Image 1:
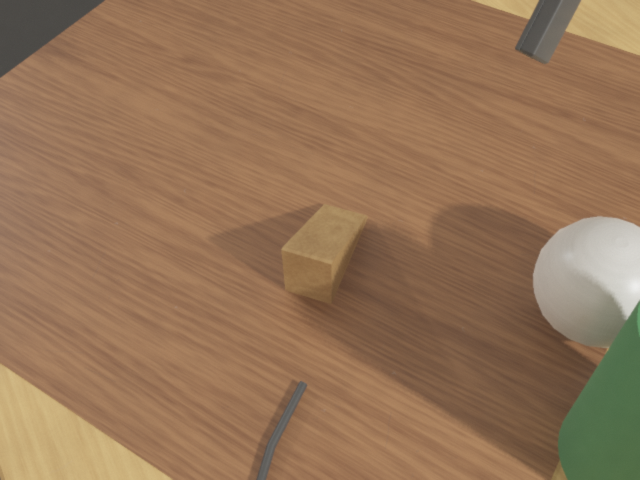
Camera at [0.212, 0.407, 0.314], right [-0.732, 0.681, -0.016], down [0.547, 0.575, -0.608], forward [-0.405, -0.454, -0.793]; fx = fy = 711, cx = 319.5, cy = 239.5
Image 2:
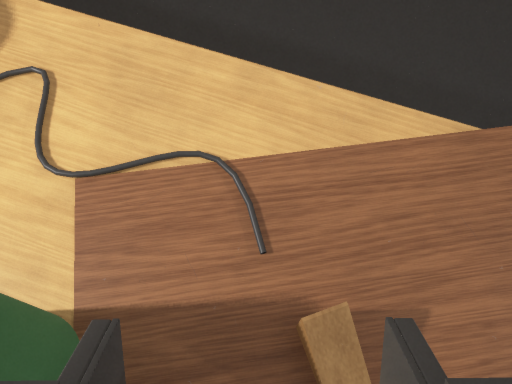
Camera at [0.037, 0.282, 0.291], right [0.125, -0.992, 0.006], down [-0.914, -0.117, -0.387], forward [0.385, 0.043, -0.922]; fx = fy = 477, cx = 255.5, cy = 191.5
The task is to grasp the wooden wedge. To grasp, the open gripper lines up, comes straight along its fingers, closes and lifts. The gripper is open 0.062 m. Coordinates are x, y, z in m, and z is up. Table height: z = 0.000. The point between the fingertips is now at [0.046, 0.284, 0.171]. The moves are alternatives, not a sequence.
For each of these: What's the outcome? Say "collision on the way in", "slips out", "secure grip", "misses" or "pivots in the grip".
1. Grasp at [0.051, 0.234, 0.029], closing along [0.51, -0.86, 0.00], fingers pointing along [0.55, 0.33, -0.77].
misses
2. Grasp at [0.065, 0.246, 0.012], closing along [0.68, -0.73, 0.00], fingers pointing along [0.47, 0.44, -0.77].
secure grip
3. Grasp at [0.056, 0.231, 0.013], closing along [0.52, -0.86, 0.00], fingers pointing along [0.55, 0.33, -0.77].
secure grip
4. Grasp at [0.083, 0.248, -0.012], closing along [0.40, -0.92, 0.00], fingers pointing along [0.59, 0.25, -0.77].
collision on the way in
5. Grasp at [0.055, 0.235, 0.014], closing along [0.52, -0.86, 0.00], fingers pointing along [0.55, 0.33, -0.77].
secure grip
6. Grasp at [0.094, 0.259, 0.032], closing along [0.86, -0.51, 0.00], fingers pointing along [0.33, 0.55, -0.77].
slips out
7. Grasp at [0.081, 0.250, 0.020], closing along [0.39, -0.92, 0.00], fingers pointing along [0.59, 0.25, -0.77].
secure grip
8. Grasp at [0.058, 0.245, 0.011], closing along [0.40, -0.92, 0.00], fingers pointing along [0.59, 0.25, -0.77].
secure grip
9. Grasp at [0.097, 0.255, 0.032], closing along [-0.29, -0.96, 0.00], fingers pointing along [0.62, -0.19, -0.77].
slips out
